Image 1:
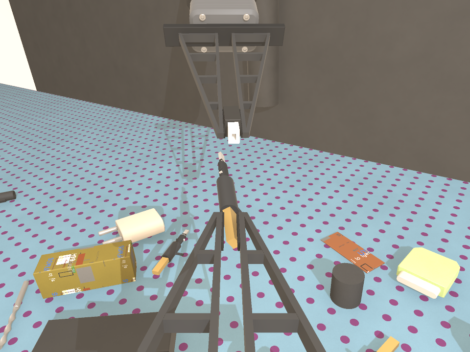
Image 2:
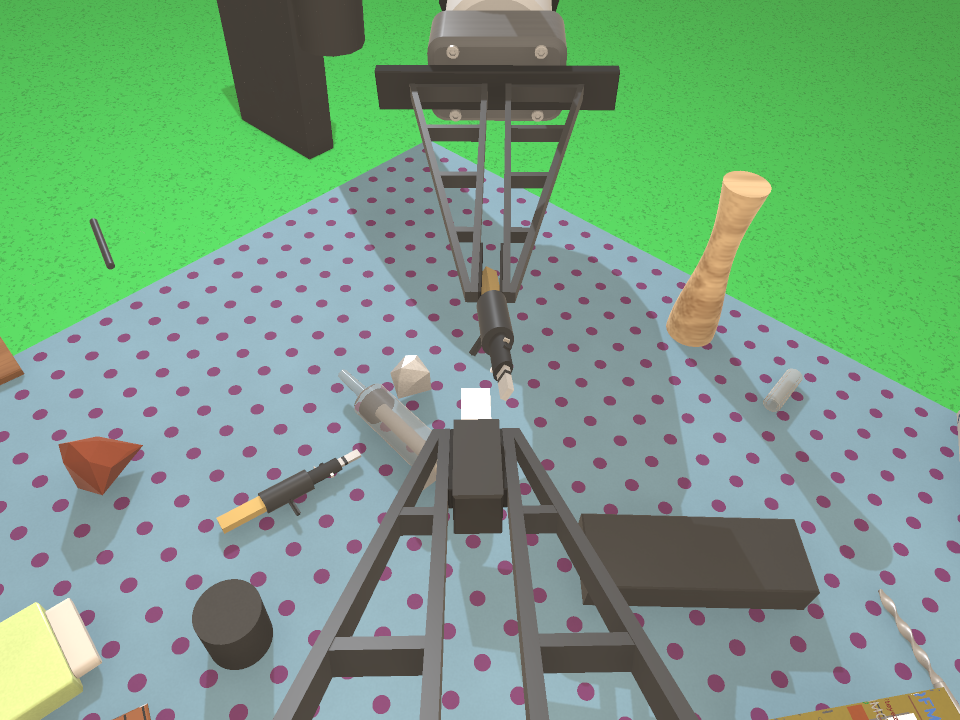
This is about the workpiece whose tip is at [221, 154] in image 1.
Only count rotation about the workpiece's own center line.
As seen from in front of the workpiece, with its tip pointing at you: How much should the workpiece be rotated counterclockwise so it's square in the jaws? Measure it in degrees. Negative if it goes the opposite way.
30
